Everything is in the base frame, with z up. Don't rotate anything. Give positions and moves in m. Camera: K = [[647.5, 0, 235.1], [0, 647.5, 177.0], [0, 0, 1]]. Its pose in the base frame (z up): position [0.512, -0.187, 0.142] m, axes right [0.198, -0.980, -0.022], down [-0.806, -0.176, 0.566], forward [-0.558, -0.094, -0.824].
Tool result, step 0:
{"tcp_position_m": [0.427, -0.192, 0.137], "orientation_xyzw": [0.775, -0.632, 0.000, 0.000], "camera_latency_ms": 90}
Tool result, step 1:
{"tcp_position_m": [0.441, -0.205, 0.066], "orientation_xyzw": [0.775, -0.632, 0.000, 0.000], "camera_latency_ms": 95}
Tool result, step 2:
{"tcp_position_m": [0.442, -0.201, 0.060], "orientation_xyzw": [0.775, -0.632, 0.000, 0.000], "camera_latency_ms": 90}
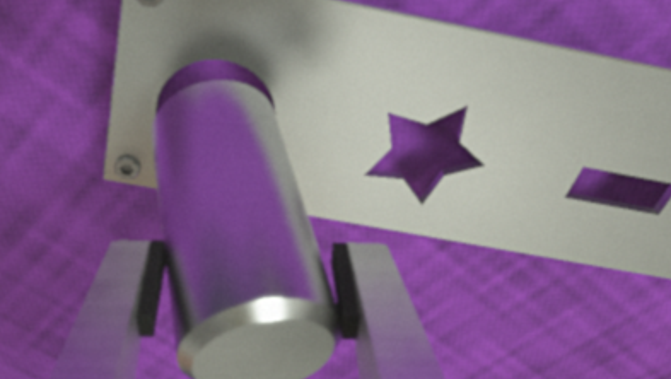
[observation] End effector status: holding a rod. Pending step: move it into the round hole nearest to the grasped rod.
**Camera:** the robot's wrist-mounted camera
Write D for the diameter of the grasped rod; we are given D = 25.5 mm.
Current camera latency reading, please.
90 ms

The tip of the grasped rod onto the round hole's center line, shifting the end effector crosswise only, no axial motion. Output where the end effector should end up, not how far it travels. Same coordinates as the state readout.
[0.439, -0.202, 0.060]

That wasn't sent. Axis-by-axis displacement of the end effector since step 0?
[0.015, -0.009, -0.077]
